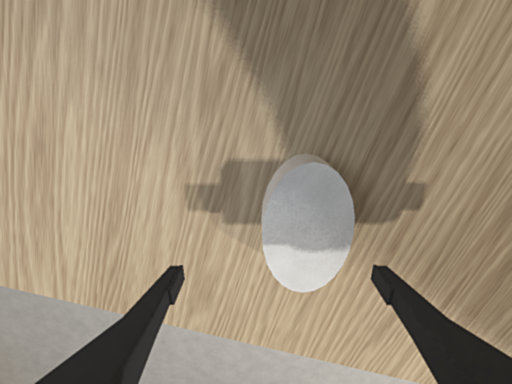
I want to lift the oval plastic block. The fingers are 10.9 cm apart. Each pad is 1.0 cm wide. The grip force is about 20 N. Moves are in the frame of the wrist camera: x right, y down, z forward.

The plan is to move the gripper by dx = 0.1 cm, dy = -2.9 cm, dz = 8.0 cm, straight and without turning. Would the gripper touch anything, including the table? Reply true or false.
true
